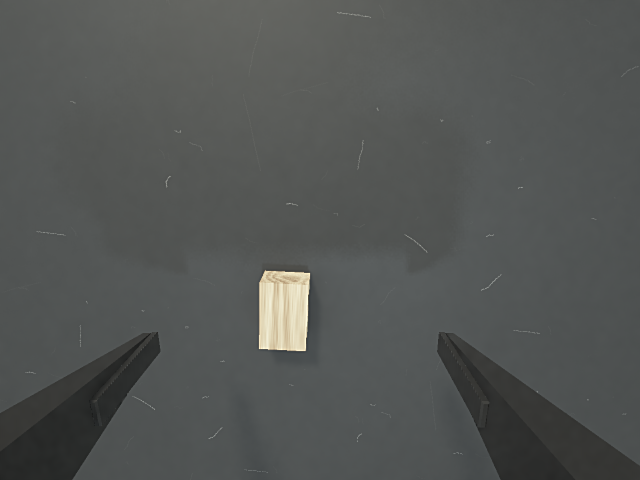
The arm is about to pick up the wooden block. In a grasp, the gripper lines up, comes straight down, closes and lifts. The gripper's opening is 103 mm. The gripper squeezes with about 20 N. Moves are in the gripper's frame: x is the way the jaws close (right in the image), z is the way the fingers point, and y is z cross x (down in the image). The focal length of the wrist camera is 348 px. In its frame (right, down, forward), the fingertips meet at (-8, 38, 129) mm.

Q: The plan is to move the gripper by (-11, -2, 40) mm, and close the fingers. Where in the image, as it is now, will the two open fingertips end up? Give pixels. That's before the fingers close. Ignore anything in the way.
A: (173, 293) and (387, 293)

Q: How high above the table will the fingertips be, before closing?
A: 9 mm

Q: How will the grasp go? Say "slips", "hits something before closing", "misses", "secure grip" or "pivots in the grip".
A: secure grip

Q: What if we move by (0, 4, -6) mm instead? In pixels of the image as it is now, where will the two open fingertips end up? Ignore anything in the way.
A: (153, 360) and (441, 361)

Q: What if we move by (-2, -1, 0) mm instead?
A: (154, 338) and (432, 339)

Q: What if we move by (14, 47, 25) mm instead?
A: (224, 399) and (441, 400)

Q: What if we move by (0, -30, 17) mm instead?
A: (169, 249) and (430, 249)
